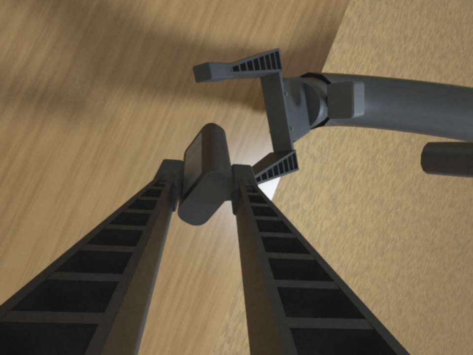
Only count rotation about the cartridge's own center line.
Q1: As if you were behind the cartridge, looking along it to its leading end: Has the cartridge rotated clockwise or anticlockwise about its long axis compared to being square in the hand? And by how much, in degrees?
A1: 31.8° clockwise
